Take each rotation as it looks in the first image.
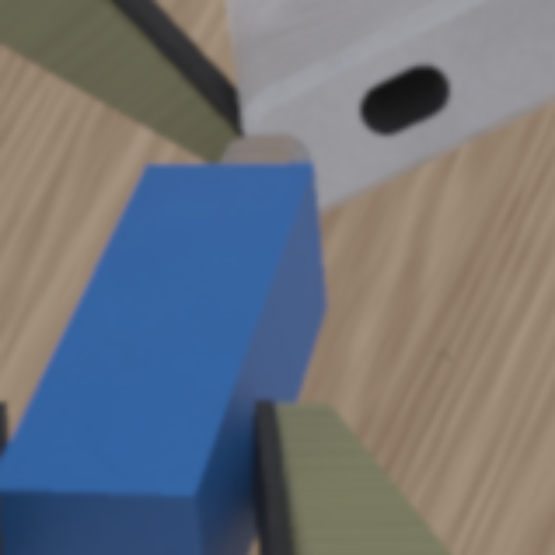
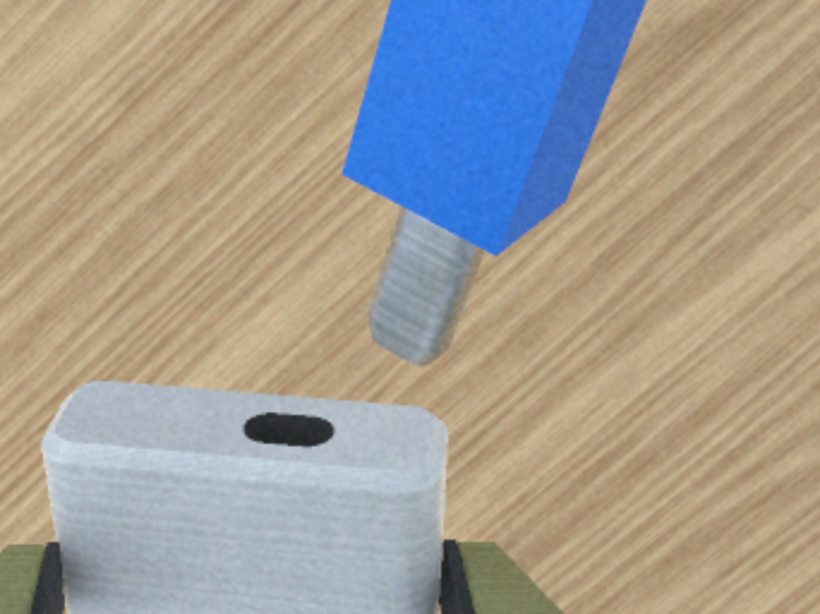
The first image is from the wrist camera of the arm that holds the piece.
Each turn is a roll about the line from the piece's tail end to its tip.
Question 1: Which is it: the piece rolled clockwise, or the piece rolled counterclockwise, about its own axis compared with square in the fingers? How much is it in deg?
7.5° counterclockwise
